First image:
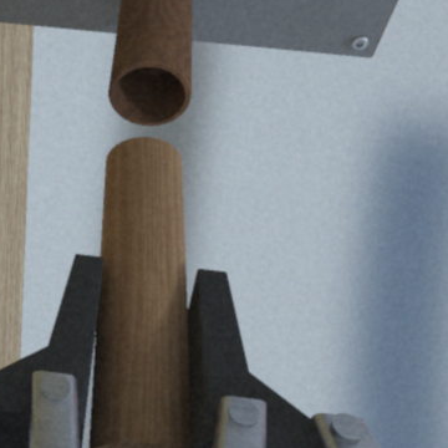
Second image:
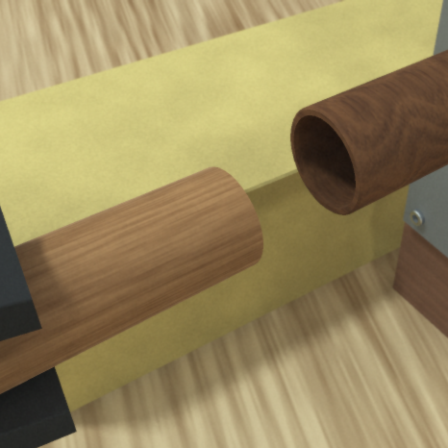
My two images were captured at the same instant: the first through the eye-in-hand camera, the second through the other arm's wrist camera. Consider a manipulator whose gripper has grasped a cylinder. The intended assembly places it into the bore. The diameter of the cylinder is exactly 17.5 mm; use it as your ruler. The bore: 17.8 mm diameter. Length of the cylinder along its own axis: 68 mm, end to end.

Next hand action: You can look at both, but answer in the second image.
Tilt the cylinder's back end 4 degrees away from the viewer, pivoting on its tip. Shift the cylinder 1.8 mm toward the top of the picture and 1.6 mm away from the viewer. Then push it straight in.
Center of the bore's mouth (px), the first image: (149, 96)
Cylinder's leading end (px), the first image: (143, 163)
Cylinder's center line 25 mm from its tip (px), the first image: (142, 252)
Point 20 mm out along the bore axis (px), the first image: (145, 151)
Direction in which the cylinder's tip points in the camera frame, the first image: [0.08, -0.78, 0.62]
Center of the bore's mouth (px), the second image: (323, 163)
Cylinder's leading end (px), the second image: (230, 217)
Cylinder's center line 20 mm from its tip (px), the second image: (122, 266)
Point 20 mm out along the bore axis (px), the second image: (230, 205)
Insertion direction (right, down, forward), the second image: [0.76, -0.43, 0.49]
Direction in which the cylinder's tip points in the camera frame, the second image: [0.73, -0.42, 0.54]
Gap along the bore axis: 21.6 mm
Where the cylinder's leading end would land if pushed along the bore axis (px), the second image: (331, 170)
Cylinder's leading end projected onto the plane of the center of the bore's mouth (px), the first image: (148, 103)
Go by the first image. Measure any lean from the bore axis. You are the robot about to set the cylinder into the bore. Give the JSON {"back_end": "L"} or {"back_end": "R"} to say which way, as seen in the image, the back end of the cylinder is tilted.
{"back_end": "R"}
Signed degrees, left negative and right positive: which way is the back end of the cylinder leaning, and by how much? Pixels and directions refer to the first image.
+3°
